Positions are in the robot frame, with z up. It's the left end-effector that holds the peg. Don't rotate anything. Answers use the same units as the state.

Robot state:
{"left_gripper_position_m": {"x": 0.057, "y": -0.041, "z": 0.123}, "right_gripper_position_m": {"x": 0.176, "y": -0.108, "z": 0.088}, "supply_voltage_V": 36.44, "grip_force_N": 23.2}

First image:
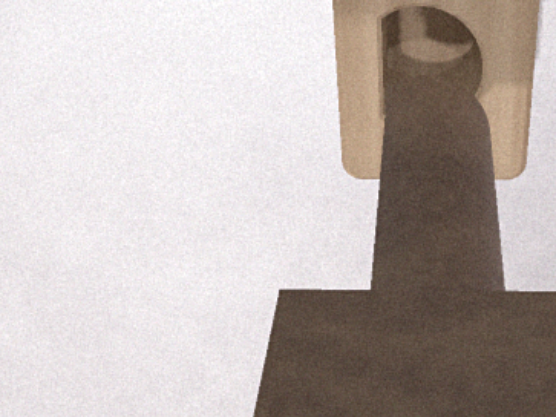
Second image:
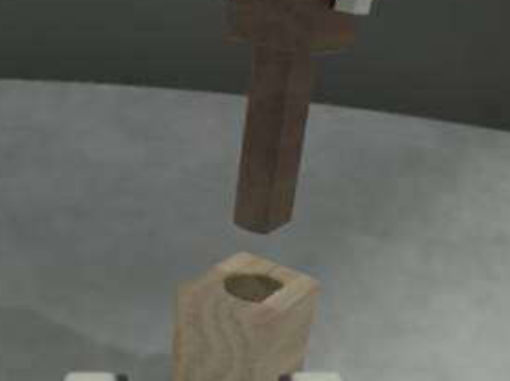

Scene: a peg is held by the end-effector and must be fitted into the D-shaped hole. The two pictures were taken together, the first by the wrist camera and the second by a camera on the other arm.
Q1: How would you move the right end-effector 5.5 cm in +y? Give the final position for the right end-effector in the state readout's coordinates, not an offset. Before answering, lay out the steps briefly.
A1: Now at {"x": 0.176, "y": -0.108, "z": 0.088}
Move by {"x": 0.000, "y": 0.055, "z": 0.000}
x: 0.176 + 0.000 = 0.176
y: -0.108 + 0.055 = -0.053
z: 0.088 + 0.000 = 0.088
Answer: {"x": 0.176, "y": -0.053, "z": 0.088}
